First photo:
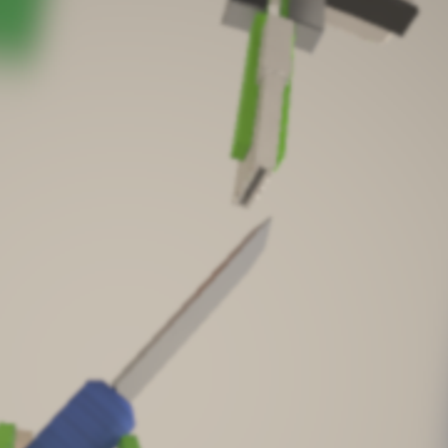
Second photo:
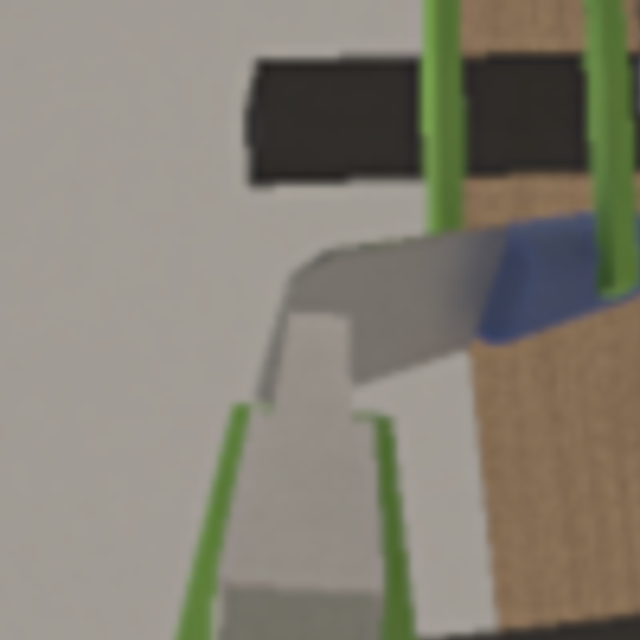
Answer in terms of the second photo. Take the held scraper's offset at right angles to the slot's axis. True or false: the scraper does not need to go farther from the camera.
False
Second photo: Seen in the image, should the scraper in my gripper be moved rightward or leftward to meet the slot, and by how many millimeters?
Rightward, 5.3 mm
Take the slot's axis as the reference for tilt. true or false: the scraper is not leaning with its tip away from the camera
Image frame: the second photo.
true
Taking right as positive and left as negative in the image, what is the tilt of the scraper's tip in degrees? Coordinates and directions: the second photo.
-29°
